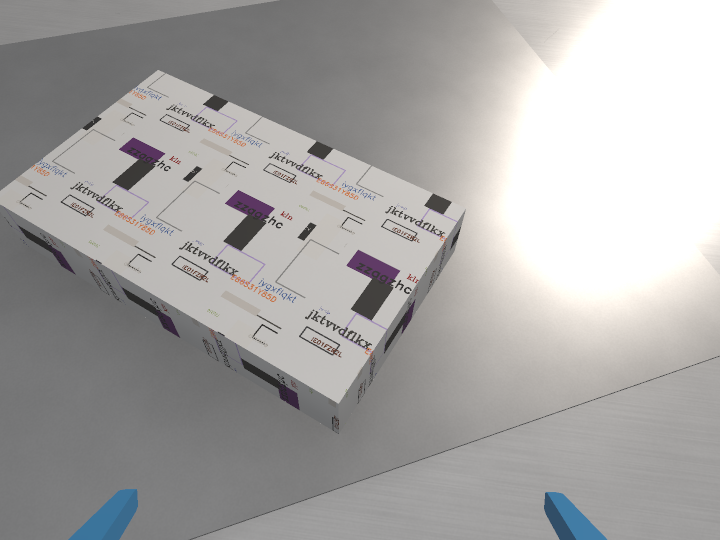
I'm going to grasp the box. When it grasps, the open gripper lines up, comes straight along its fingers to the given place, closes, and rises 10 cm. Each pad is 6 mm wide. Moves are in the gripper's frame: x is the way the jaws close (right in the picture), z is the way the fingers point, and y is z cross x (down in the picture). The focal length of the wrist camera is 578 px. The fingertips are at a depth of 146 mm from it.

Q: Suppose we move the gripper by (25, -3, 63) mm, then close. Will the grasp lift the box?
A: No.

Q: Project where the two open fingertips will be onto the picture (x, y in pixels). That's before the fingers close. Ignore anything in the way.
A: (271, 391) and (557, 394)

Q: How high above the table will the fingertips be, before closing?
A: 8 mm

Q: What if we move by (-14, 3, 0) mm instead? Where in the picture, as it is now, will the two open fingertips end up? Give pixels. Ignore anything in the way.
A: (83, 509) and (490, 512)

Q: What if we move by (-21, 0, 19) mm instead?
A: (87, 458) and (450, 461)
